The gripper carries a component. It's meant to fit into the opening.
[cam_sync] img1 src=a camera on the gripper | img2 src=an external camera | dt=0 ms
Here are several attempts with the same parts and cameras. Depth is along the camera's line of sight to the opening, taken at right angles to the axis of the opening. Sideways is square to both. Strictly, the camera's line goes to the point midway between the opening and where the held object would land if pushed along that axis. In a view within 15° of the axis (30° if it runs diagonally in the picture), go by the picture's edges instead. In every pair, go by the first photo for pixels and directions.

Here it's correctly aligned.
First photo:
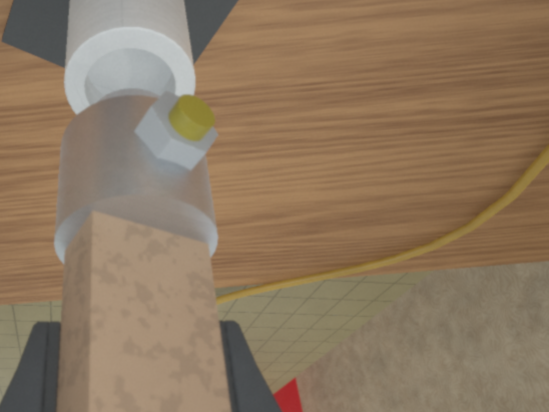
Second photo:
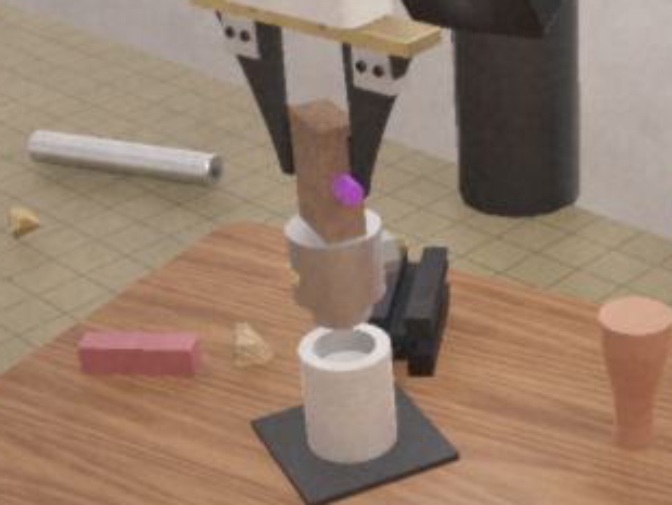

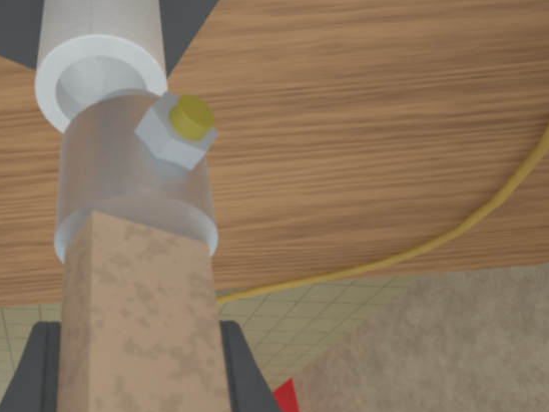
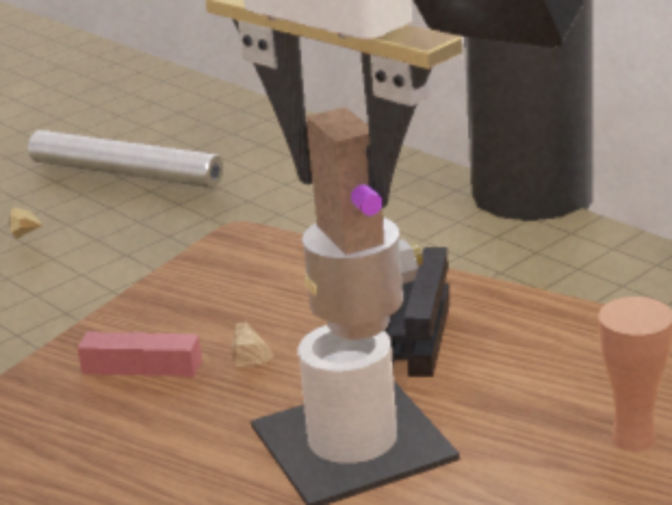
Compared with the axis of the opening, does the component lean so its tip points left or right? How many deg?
0 degrees

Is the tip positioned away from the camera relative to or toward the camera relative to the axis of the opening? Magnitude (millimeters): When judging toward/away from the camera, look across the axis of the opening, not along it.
toward, 0.8 mm

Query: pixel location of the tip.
(131, 124)

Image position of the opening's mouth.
(102, 97)

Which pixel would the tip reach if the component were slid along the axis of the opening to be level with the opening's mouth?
(130, 95)

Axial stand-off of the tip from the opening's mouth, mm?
11.7 mm

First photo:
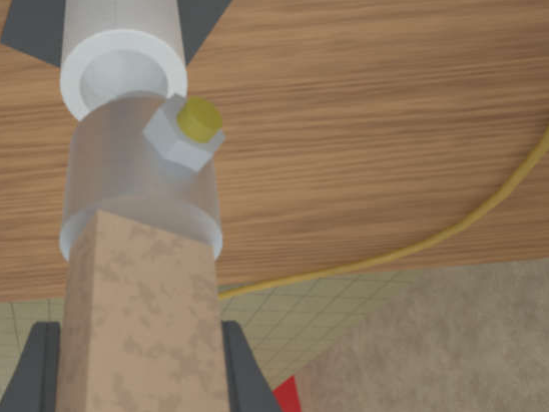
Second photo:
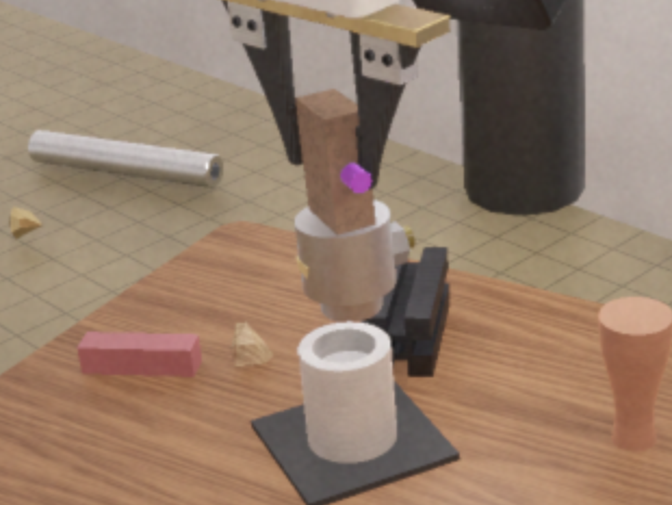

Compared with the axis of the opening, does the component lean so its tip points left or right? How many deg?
right, 2 degrees

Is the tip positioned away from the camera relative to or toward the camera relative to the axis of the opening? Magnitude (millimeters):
toward, 1.9 mm

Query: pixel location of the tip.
(141, 126)

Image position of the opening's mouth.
(124, 90)

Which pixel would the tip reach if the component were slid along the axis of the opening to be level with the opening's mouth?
(138, 84)

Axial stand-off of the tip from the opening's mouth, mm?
17.3 mm

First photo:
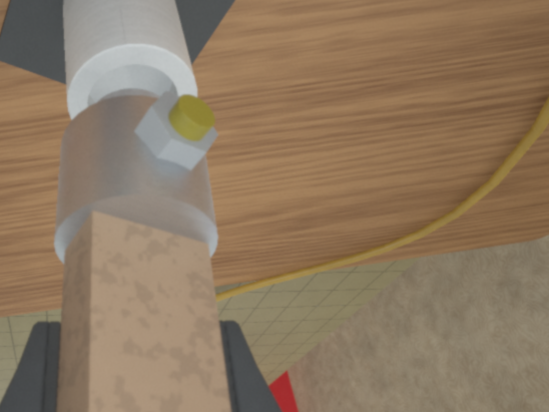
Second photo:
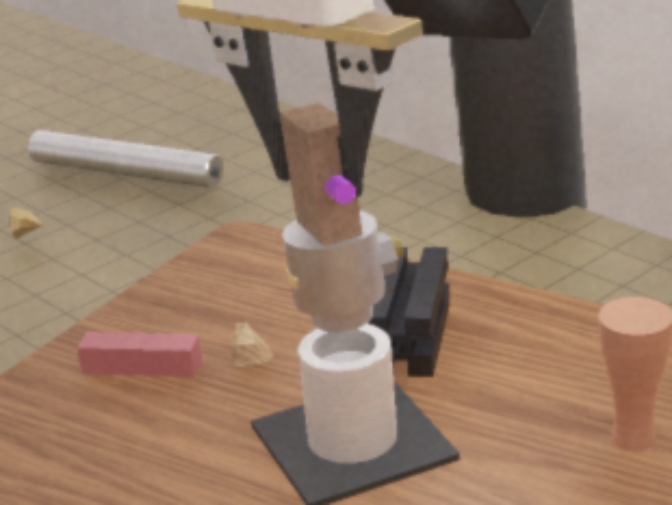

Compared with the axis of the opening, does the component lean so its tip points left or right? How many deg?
right, 4 degrees

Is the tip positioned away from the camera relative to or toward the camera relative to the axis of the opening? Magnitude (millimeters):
toward, 2.5 mm

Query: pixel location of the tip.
(131, 124)

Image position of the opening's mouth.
(133, 104)

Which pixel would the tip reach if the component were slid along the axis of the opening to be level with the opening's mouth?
(128, 97)

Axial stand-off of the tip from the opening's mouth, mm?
10.6 mm

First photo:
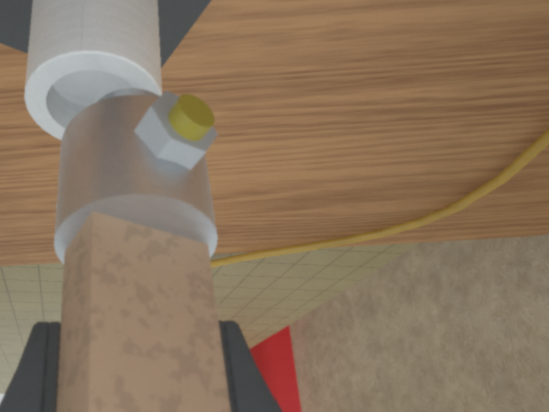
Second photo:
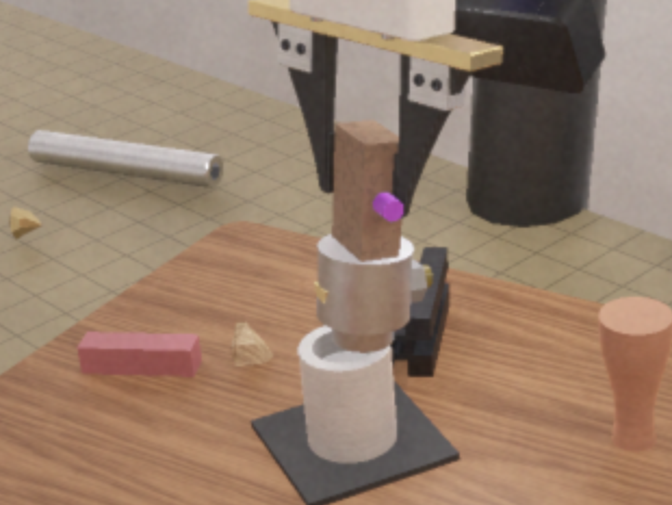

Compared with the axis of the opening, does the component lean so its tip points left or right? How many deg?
0 degrees

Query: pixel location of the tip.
(131, 124)

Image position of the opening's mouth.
(94, 106)

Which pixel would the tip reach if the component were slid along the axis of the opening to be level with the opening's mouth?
(131, 107)

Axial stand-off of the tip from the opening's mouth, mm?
5.7 mm

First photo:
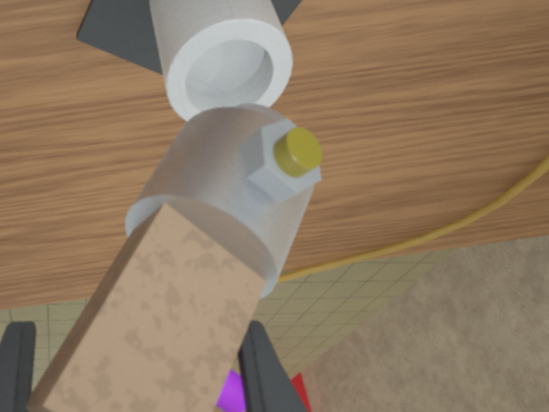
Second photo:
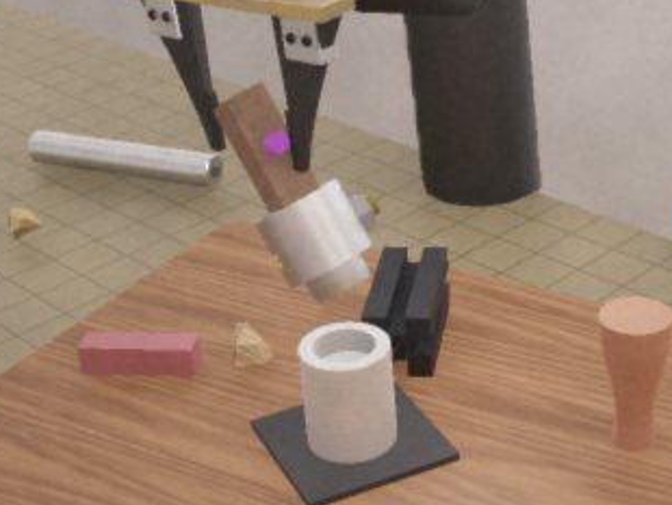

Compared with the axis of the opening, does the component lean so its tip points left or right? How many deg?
right, 29 degrees

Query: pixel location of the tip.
(255, 141)

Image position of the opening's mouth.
(229, 80)

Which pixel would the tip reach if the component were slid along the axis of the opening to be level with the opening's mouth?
(235, 78)

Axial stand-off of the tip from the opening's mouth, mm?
25.4 mm
